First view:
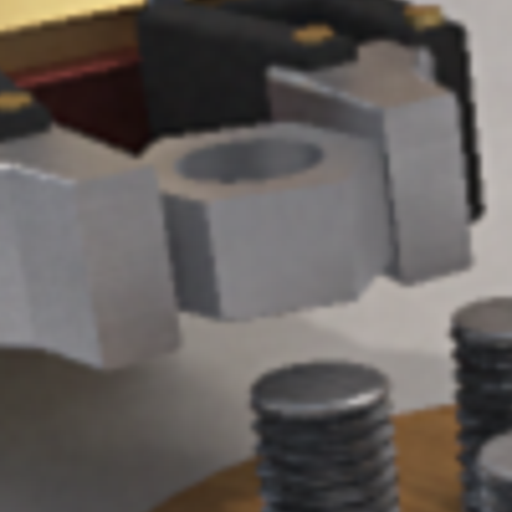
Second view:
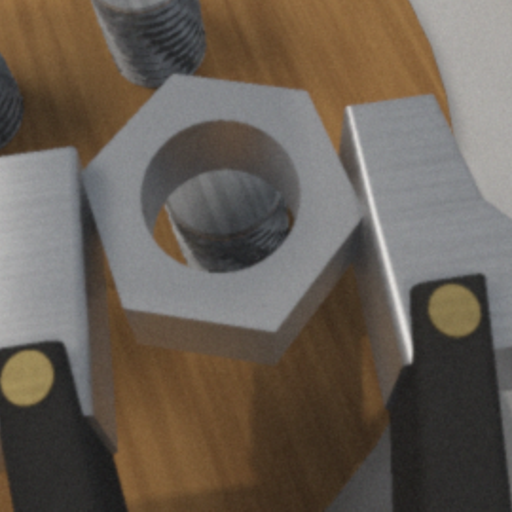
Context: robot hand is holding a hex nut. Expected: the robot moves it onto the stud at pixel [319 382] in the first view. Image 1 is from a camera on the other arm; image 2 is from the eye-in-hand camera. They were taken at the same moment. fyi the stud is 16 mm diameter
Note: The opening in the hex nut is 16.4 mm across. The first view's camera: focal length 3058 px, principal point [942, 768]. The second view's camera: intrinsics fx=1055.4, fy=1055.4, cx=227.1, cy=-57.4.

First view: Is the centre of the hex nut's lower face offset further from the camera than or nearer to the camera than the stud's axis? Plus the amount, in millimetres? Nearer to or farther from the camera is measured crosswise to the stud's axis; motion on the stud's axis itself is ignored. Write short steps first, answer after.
The first view: leading end at [265, 278], stud at [319, 382]
The second view: leading end at [225, 238], stud at [221, 178]
Let g be the gap along the axis, d the offset away from the first view's camera, and s the offset to the right in the first view
s ≈ -4.9 mm
In the first view it looks 11.8 mm out along the axis: 0.95 g + 0.32 d = 11.8
In the second view it looks -6.6 mm out along the axis: 0.38 g - 0.78 d + 0.5 s = -6.6
Solving: g = 9.1 mm, d = 9.8 mm
Answer: 9.8 mm further

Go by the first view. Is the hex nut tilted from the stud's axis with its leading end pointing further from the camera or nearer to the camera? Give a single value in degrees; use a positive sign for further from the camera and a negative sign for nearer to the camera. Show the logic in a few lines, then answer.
Leading end at [265, 278]
10 mm back along its center line: [253, 192]
If it were straight, that would be at [257, 191]
The difference has a component of 0.6 px nearer to the camera
At about 2.44 px/mm, that's 0.6 / 2.44 = 0.2 mm
Its tail end leans asin(0.2 / 10) = 1° that way, so its leading end points further from the camera
Answer: 1

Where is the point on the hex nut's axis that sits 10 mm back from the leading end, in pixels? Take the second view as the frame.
[221, 206]

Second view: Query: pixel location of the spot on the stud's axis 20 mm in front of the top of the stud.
[206, 109]

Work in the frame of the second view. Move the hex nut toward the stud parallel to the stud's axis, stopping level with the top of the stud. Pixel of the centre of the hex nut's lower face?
[231, 263]

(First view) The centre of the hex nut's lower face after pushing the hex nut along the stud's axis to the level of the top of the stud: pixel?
[272, 357]
